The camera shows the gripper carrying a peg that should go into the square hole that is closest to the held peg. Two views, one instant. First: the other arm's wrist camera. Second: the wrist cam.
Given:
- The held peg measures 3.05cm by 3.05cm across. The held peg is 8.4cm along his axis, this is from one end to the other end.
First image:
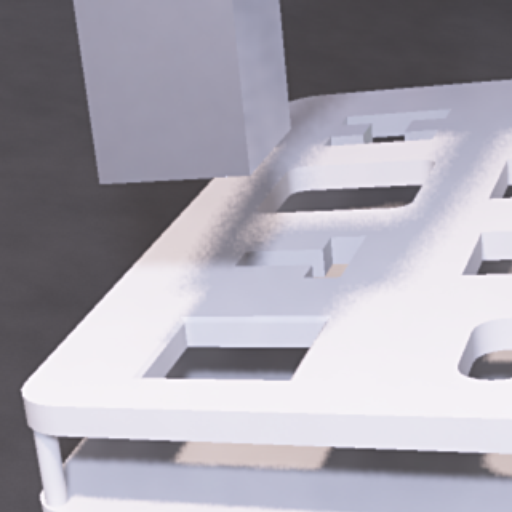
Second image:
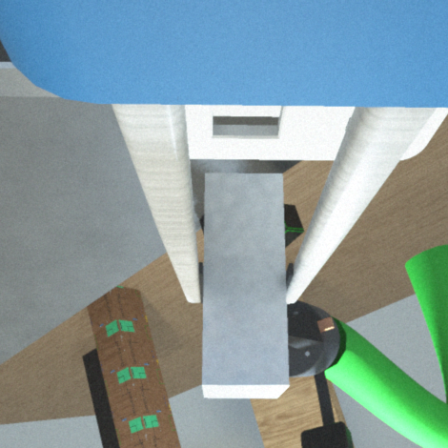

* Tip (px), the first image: (196,156)
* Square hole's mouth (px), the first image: (232,346)
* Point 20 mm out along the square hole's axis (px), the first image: (222,259)
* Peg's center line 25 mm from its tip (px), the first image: (182,34)
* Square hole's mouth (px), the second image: (247,111)
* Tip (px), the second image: (241,196)
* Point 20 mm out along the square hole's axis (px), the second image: (248,150)
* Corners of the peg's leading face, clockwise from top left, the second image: (204,172), (282,173), (272,216), (206,216)
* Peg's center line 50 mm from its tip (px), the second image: (242,307)
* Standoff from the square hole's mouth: 42.5 mm
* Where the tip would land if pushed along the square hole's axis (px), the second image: (241,111)
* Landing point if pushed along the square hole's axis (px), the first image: (218,346)
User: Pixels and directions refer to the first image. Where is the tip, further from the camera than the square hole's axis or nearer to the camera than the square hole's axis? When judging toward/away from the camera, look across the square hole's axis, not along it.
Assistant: Further
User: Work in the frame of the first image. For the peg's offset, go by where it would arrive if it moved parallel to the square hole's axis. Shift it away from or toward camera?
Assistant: Toward
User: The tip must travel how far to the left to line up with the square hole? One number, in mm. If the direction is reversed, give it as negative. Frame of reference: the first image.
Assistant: -2.9
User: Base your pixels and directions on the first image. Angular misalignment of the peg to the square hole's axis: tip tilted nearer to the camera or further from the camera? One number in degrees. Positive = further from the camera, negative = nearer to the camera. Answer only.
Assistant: 0.0
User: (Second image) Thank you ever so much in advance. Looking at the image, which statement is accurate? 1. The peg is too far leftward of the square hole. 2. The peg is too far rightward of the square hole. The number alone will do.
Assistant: 1
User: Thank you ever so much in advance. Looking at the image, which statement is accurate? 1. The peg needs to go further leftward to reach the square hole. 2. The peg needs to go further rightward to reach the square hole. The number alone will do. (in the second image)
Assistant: 2
